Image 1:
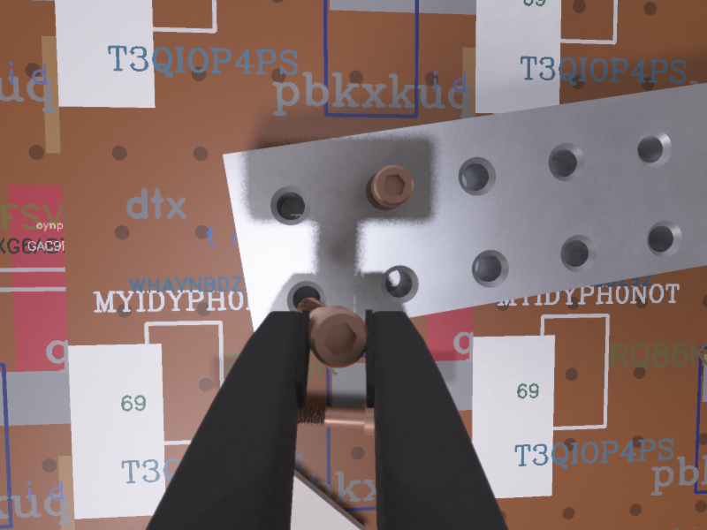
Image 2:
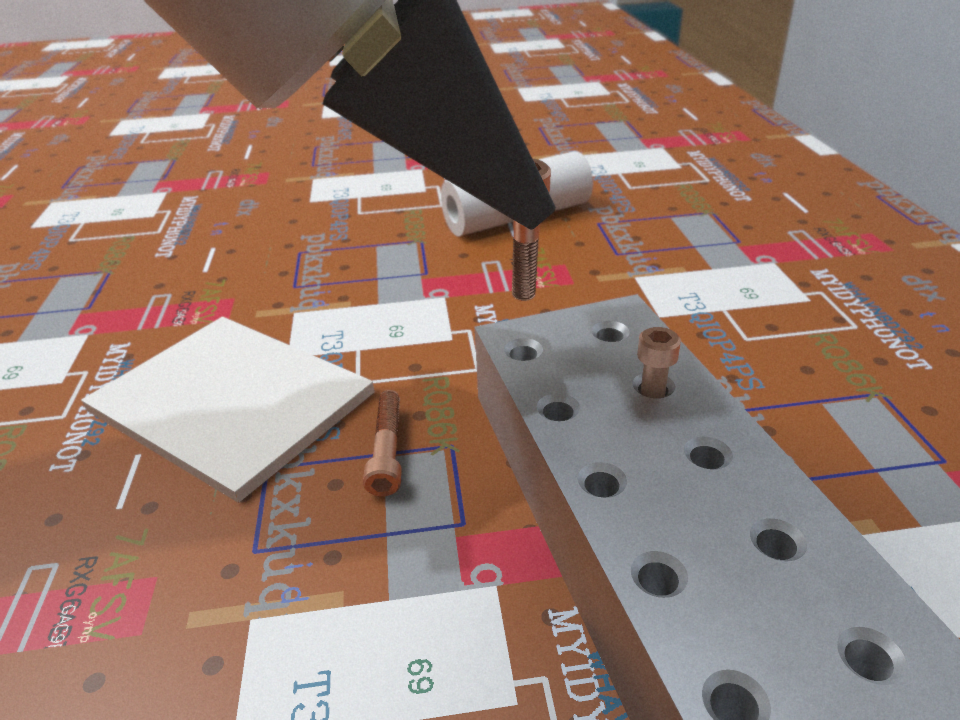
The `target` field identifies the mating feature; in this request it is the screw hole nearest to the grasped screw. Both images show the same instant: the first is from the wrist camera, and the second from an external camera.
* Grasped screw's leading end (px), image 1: (309, 310)
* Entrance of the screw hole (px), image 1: (306, 300)
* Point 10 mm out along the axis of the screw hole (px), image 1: (306, 304)
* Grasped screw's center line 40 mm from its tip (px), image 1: (335, 334)
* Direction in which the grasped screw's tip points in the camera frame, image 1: [-0.23, -0.04, 0.97]
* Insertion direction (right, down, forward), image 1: [-0.08, -0.06, 0.99]
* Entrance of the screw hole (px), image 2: (523, 349)
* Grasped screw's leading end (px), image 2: (523, 293)
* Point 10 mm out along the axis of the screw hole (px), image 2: (523, 325)
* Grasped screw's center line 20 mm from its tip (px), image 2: (525, 242)
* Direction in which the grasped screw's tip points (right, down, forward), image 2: [0.01, 0.71, 0.70]
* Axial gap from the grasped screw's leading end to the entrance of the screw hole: 23 mm
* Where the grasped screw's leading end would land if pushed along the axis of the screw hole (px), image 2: (523, 351)
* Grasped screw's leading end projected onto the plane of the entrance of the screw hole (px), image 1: (310, 300)
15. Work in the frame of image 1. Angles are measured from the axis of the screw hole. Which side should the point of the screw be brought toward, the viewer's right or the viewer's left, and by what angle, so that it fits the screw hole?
The viewer's right, 8°
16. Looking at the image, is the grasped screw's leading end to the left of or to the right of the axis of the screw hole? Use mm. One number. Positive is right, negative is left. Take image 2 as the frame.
0
